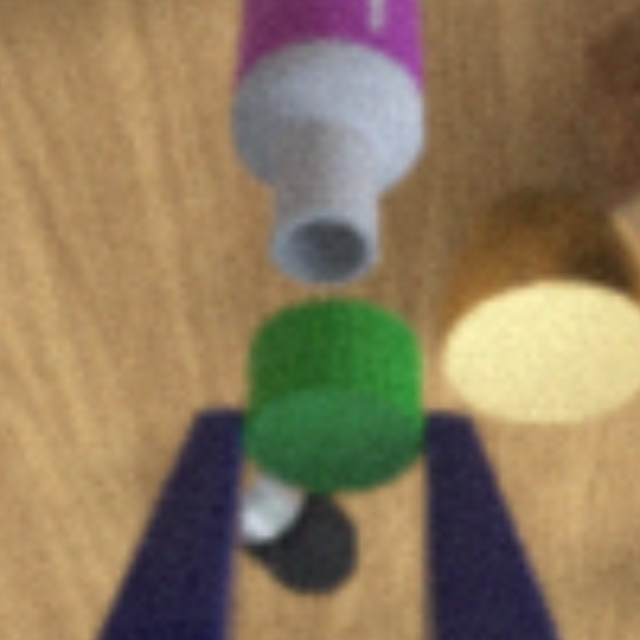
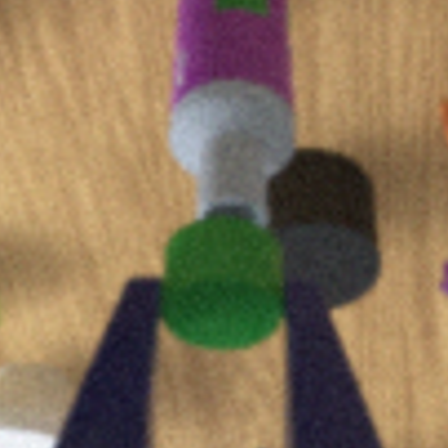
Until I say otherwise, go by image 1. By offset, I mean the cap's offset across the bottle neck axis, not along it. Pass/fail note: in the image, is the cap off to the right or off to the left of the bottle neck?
Off to the right
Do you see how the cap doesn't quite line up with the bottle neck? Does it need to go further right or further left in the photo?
It needs to go further left.
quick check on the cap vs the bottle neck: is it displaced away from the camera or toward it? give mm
away from the camera, 4.6 mm
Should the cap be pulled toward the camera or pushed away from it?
pulled
